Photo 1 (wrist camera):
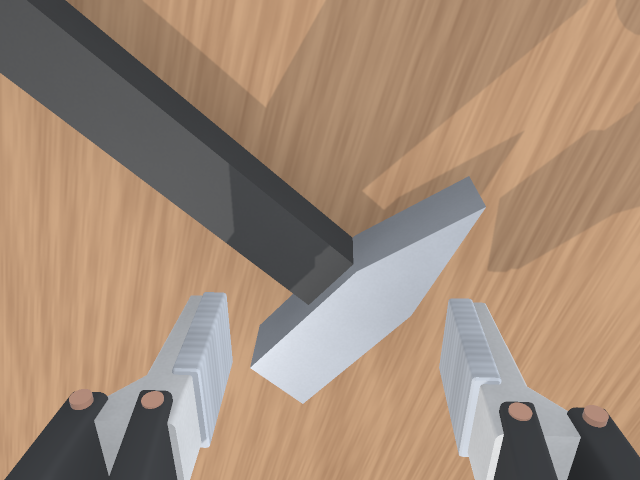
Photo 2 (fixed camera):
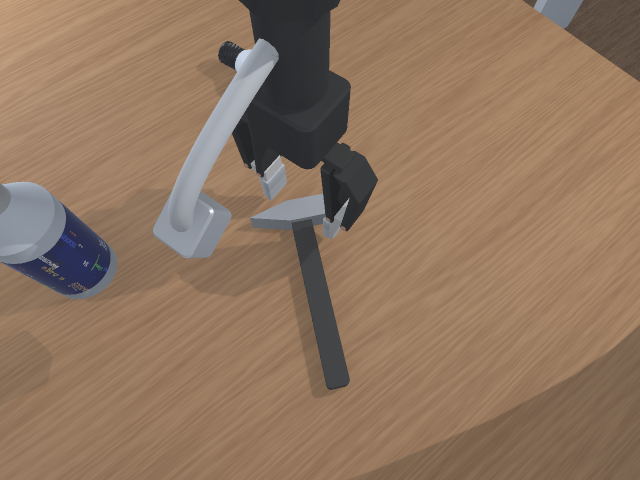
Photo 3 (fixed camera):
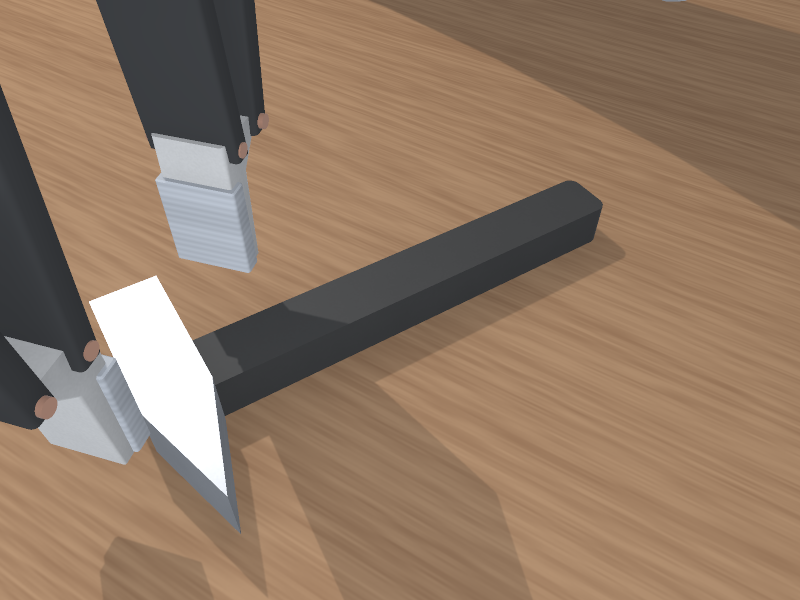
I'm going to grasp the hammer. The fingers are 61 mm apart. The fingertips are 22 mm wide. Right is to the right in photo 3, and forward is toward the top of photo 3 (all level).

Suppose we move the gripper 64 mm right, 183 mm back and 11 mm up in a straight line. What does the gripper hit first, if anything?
Nothing
